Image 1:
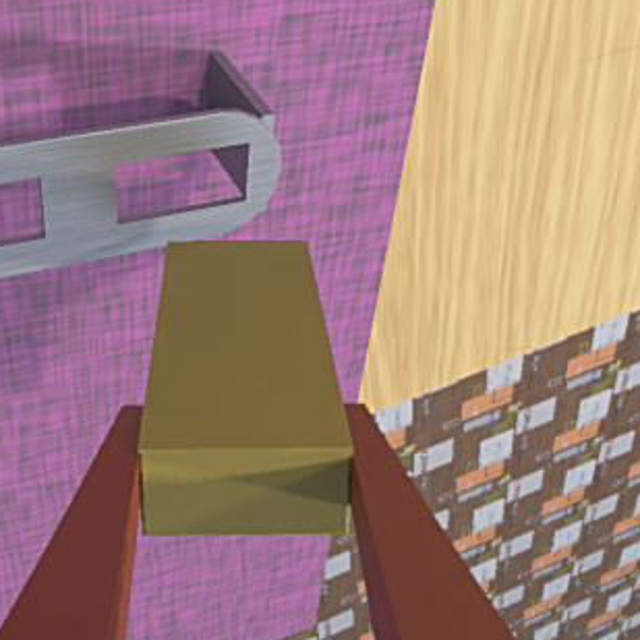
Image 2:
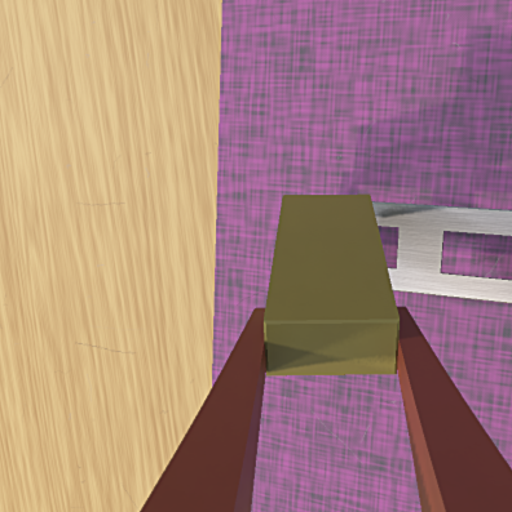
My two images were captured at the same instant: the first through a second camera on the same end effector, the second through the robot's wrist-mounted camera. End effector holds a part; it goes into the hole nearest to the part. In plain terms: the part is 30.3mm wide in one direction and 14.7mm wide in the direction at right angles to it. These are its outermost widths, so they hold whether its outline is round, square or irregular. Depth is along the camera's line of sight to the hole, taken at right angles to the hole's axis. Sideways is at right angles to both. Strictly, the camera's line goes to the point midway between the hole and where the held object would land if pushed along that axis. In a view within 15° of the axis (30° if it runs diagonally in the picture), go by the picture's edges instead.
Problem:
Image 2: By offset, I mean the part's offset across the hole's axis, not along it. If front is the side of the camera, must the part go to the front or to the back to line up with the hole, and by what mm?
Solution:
To the front, 2.8 mm.
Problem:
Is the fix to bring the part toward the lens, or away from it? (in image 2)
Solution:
Toward the lens, 2.8 mm.
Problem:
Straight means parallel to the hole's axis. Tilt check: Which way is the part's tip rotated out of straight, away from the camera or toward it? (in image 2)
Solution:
The tip is rotated 18° away from the camera.
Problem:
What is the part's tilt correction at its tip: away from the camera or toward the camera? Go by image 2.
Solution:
The tip needs 18° toward the camera.
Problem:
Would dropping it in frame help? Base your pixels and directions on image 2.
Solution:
Yes
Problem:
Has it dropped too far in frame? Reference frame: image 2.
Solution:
No
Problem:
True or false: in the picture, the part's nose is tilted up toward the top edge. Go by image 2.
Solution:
True
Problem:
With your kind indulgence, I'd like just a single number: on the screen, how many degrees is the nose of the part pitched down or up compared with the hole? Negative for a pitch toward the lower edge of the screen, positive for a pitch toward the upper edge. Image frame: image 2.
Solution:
+21°
